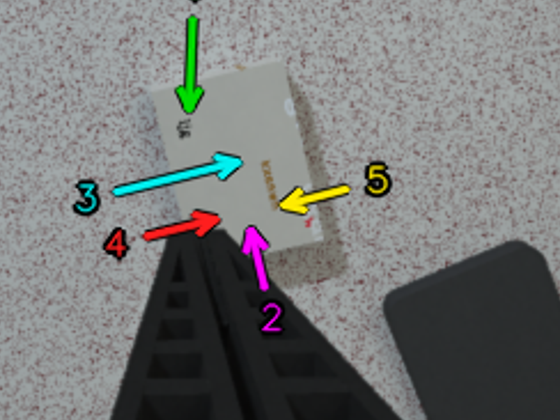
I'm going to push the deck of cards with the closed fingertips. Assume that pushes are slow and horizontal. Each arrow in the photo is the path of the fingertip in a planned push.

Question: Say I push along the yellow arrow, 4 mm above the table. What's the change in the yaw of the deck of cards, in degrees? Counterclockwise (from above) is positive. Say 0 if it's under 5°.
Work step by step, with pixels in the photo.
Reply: The push goes from (346, 189) to (284, 205).
In the photo, it goes mostly left.
The center of mass is at (235, 162).
The push's line passes below the center of mass.
Pushing left, below the center of mass, turns it clockwise.
Answer: -17
